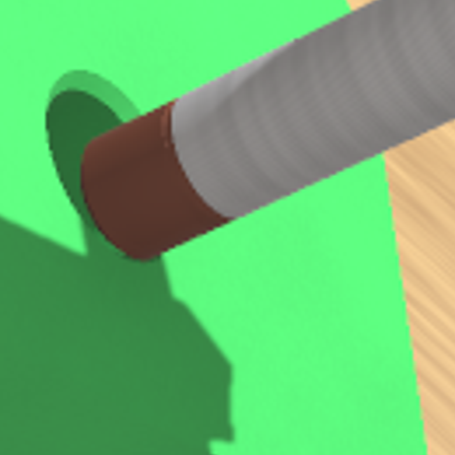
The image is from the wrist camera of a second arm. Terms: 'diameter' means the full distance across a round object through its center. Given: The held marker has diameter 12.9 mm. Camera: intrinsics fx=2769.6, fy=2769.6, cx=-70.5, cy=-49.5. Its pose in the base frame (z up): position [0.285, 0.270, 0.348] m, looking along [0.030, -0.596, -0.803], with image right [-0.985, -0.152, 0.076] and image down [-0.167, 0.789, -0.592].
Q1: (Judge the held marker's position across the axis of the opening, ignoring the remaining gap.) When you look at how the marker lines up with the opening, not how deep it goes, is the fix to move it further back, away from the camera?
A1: Yes
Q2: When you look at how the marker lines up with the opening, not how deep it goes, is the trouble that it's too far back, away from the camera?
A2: No
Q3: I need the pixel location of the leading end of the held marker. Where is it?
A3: (115, 202)
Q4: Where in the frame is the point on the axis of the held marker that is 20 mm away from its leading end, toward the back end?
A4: (281, 122)
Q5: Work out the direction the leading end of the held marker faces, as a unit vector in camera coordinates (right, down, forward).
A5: [-0.74, 0.42, 0.52]
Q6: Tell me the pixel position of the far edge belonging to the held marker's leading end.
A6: (140, 189)
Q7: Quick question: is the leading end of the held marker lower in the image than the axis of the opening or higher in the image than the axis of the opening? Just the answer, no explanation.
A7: Lower
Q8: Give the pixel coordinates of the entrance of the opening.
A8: (113, 165)
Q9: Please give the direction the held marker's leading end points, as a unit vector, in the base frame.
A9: [0.68, 0.13, -0.72]
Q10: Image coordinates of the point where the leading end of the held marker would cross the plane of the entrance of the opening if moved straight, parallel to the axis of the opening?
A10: (113, 202)
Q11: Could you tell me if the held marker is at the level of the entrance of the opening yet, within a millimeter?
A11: Yes
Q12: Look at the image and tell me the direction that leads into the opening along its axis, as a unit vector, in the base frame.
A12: [0.68, 0.12, -0.73]
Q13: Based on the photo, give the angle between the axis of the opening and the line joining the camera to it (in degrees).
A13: 59
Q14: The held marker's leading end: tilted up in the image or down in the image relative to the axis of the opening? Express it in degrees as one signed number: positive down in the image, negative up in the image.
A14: 0
